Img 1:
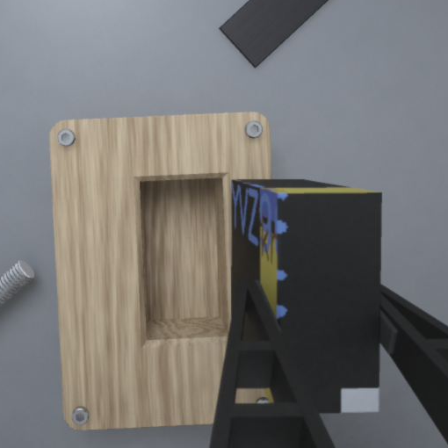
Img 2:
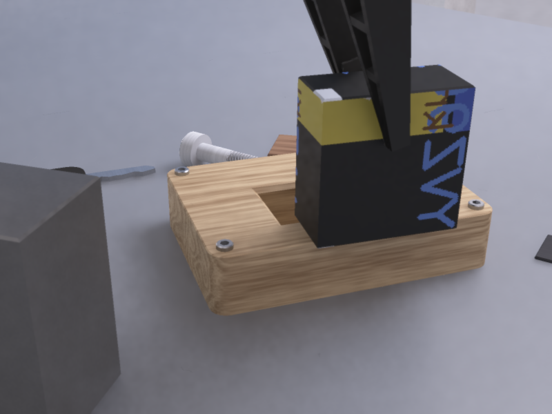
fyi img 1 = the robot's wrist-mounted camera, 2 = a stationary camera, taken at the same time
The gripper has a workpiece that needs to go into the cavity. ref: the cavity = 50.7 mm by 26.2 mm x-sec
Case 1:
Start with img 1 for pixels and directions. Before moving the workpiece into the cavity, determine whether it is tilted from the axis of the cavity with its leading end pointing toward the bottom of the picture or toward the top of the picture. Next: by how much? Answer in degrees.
0.1° down
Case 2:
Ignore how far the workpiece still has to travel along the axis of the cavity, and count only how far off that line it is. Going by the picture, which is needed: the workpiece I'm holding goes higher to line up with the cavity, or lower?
lower
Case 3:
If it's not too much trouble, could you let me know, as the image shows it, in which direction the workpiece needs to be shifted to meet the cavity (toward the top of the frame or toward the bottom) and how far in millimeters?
Toward the bottom of the frame, 2.5 mm
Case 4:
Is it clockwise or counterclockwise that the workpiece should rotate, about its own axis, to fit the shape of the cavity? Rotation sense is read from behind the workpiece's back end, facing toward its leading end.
counterclockwise
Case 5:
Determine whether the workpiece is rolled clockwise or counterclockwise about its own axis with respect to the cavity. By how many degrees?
2.3° clockwise
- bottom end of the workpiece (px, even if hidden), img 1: [265, 253]
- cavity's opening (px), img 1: [184, 260]
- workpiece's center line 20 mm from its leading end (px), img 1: [287, 270]
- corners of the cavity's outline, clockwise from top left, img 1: [139, 181], [223, 178], [229, 338], [146, 342]
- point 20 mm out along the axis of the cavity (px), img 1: [191, 278]
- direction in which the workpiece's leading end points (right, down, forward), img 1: [-0.02, -0.03, 1.00]
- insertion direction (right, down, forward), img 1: [-0.01, -0.04, 1.00]
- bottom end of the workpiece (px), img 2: [374, 222]
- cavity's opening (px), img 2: [339, 194]
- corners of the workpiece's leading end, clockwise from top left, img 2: [296, 217], [424, 200], [454, 228], [318, 248]
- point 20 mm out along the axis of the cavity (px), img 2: [341, 140]
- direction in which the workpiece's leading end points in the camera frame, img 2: [-0.01, 0.89, 0.46]
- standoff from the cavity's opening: 1.4 mm
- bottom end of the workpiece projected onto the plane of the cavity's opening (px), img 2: [374, 226]
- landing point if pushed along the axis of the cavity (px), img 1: [264, 252]
